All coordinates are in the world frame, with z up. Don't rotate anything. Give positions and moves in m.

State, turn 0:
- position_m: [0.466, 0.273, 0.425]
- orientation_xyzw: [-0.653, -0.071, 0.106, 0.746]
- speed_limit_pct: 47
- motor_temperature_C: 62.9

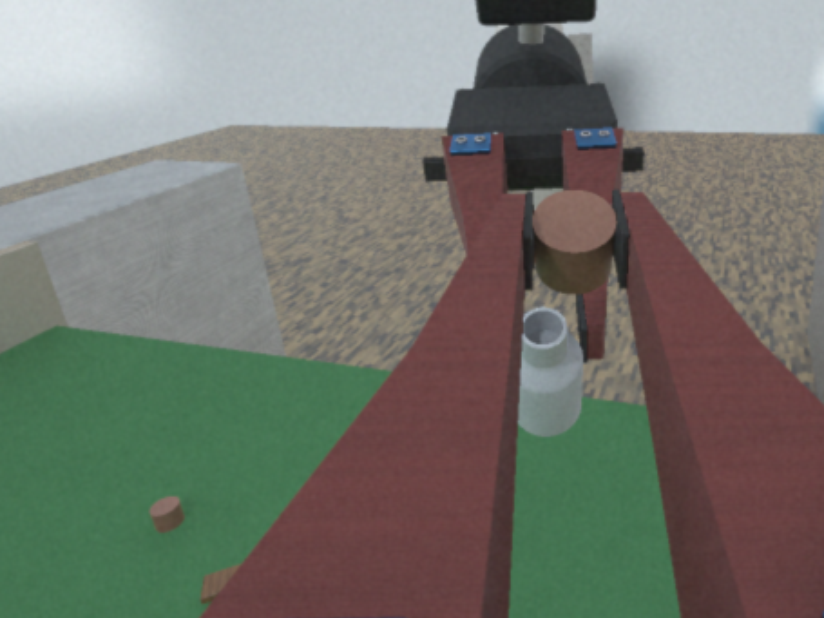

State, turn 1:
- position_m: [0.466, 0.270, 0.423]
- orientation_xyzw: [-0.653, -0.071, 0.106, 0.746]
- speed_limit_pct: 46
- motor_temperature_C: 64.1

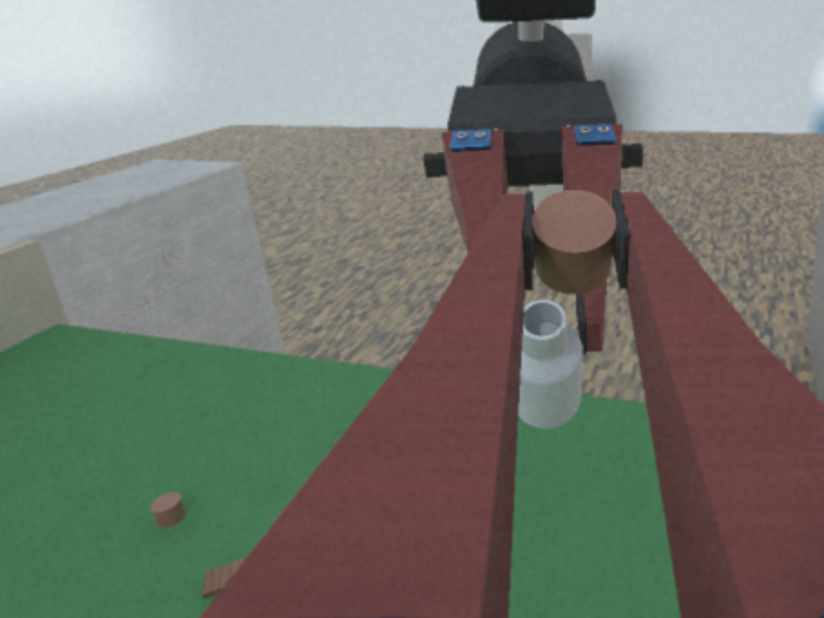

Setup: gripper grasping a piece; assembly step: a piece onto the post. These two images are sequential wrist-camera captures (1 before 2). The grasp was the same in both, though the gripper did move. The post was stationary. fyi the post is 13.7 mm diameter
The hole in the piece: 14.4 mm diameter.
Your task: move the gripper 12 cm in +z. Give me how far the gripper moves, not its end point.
[0.000, 0.000, 0.120]
